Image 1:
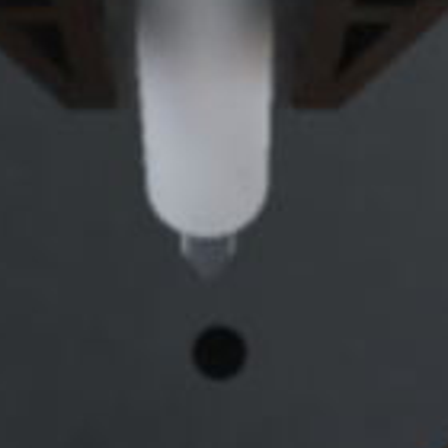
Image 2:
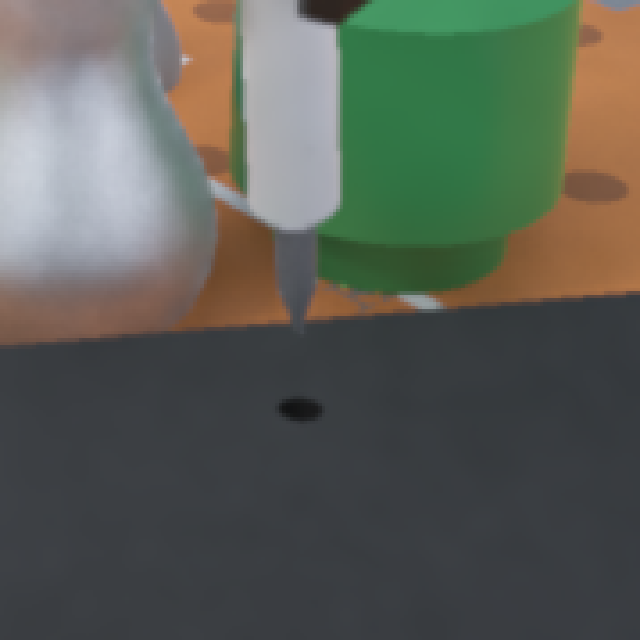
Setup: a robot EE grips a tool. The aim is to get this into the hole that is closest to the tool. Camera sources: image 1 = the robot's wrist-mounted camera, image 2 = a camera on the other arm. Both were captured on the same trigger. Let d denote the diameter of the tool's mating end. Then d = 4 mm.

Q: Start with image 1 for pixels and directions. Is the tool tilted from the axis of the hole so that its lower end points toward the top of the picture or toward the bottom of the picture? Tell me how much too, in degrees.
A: Down, 11°

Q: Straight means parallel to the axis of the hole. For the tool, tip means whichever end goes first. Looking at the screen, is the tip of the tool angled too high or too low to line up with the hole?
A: Too low

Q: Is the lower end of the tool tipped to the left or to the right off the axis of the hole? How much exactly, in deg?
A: 0°

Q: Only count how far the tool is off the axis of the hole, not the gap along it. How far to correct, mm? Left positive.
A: -0.9 mm

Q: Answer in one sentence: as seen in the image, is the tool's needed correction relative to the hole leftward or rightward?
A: Its needed correction is rightward.

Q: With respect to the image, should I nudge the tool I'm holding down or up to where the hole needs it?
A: down

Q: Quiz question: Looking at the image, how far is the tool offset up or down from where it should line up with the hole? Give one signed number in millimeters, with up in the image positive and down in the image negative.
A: +3.7 mm

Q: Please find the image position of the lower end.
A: (209, 278)

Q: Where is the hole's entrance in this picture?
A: (219, 352)

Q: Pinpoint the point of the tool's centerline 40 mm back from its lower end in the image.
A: (203, 8)

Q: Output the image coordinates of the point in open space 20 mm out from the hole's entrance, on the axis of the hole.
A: (221, 298)

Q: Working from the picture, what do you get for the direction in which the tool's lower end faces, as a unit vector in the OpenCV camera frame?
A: [0.03, 0.54, 0.84]

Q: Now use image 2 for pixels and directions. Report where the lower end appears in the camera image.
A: (298, 331)

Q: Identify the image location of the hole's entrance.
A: (300, 409)

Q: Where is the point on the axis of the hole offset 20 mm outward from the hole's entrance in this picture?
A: (311, 234)

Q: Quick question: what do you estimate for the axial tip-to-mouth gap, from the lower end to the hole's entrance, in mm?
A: 11.1 mm

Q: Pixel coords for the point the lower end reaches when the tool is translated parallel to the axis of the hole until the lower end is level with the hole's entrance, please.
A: (292, 428)

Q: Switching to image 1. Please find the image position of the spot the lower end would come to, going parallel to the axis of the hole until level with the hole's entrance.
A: (208, 309)
